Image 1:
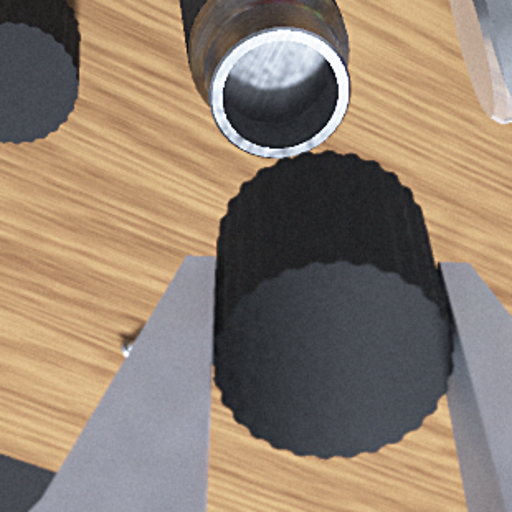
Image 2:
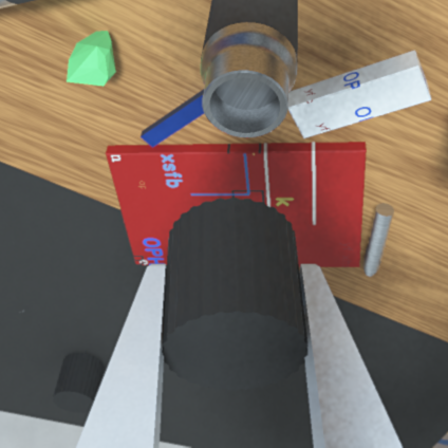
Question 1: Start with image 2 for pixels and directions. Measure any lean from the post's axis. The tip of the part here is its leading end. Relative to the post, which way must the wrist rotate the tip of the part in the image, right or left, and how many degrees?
Right, 6 degrees
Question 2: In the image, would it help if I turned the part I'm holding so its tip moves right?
Yes
